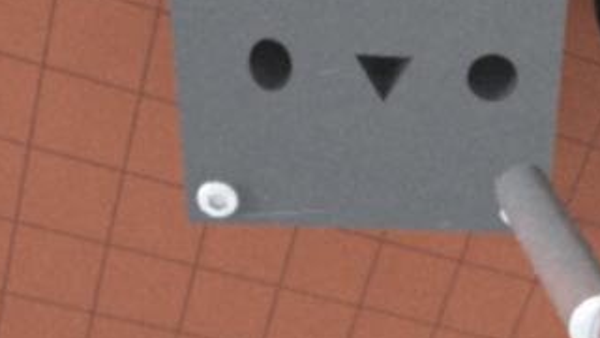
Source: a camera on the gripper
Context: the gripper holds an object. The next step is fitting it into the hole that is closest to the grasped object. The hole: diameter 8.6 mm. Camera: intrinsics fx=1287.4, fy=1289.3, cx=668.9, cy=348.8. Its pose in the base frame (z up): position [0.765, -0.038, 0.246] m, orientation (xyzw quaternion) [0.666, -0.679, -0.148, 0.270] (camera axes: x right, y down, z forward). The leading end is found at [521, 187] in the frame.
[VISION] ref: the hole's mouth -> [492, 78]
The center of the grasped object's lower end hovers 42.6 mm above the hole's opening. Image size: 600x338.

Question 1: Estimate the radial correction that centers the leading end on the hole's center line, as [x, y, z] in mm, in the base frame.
[-1.0, 1.6, 0.0]
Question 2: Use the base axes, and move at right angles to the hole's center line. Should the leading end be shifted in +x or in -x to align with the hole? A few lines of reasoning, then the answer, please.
Move right ≈ -1.7 mm, along [0.11, -0.99, 0.00]
Move away from the camera ≈ 0.9 mm, along [-0.99, -0.11, 0.00]
x: -1.7 × 0.11 + 0.9 × -0.99 = -1.1 mm
So: -x
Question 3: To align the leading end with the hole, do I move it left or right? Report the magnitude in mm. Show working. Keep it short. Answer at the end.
Leading end at [521, 187], hole at [492, 78]
Gap along the axis ≈ 42.6 mm
Pushed straight in, it lands at [502, 72]
Its miss has a component of 10.2 px right
Scale that way ≈ 5.9 px/mm
Offset = 10.2 / 5.9 = 1.7 mm
So: 1.7 mm left
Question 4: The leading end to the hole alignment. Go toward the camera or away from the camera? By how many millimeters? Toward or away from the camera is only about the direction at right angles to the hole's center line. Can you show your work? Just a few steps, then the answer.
Leading end at [521, 187], hole at [492, 78]
Gap along the axis ≈ 42.6 mm
Pushed straight in, it lands at [502, 72]
Its miss has a component of 4.7 px toward the camera
Scale that way ≈ 5.58 px/mm
Offset = 4.7 / 5.58 = 0.8 mm
So: 0.8 mm away
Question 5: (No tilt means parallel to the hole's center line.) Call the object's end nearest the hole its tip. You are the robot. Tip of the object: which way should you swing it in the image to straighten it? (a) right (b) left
a
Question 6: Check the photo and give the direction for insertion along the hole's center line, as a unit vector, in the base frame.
[0.00, 0.00, -1.00]
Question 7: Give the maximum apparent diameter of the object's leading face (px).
44
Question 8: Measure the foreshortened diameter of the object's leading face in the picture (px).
39
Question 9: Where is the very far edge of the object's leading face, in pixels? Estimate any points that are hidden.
[524, 206]
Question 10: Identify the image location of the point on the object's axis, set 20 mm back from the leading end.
[560, 253]
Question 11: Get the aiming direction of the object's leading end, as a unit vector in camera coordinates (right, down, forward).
[-0.34, -0.53, 0.77]
